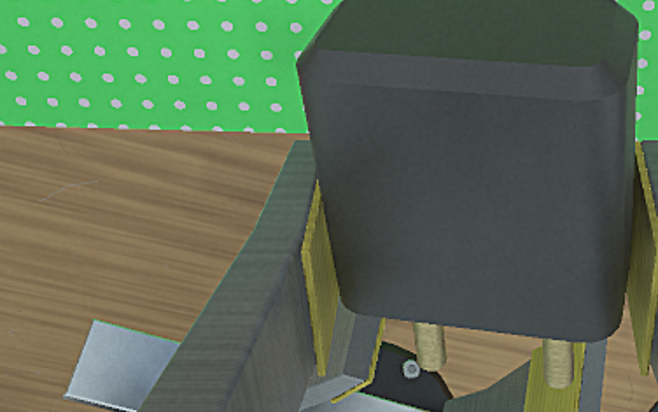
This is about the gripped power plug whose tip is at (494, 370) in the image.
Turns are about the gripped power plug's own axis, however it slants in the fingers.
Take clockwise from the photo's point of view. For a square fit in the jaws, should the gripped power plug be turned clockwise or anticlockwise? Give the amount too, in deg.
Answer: 13° anticlockwise
